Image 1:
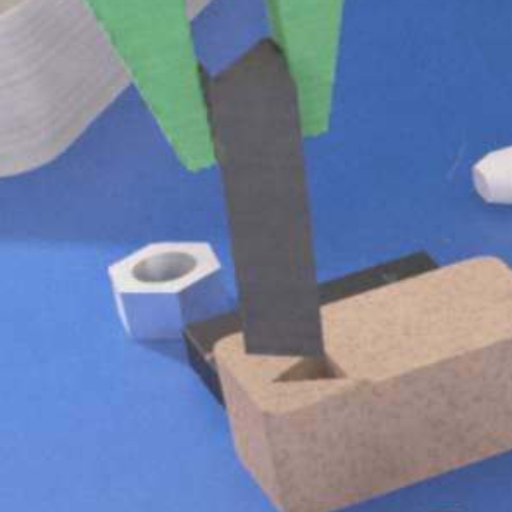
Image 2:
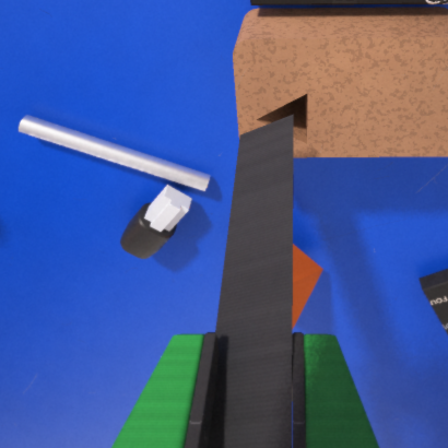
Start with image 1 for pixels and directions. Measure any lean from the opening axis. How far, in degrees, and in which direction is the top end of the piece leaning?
4° to the right
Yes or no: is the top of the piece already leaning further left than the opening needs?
no
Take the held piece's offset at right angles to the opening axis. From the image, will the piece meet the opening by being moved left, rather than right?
No
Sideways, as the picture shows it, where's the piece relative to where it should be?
Too far left
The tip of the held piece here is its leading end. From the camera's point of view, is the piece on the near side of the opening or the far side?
The near side.
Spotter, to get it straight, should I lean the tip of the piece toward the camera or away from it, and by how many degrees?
Toward the camera, 15°
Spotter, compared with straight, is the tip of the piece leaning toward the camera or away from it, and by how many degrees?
Away from the camera, 15°
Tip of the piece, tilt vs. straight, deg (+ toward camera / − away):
-15°
